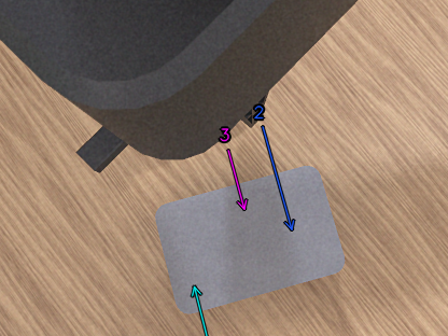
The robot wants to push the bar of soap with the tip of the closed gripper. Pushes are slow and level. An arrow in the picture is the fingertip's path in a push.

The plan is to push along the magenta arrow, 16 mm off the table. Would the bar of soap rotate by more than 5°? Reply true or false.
false
